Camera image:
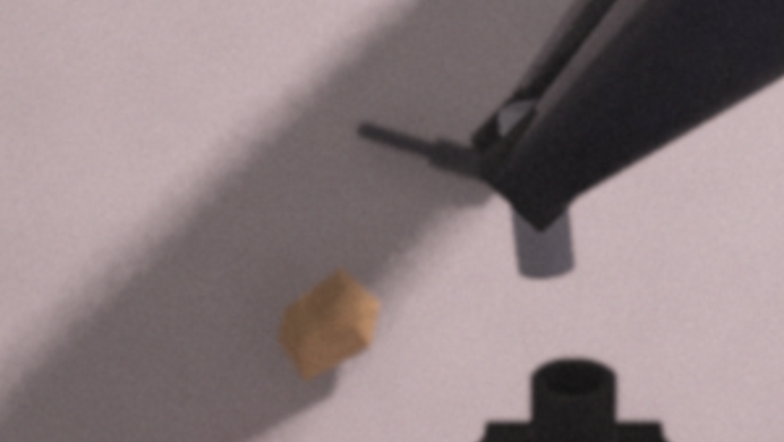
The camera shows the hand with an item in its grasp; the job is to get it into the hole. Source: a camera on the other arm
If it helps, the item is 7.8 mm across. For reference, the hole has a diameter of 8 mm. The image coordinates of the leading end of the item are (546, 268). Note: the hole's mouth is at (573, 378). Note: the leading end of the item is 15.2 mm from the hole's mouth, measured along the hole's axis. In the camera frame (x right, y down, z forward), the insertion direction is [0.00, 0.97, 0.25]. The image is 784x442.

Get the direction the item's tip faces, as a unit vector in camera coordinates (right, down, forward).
[0.10, 0.97, 0.21]
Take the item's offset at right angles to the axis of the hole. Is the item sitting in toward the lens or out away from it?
out
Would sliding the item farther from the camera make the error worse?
Yes
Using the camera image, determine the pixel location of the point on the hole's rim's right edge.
(603, 378)
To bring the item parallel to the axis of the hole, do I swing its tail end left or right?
right
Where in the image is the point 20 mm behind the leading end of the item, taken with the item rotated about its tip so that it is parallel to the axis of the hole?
(545, 122)
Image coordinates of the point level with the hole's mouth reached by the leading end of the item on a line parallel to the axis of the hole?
(547, 371)
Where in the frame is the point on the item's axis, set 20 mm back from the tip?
(530, 121)
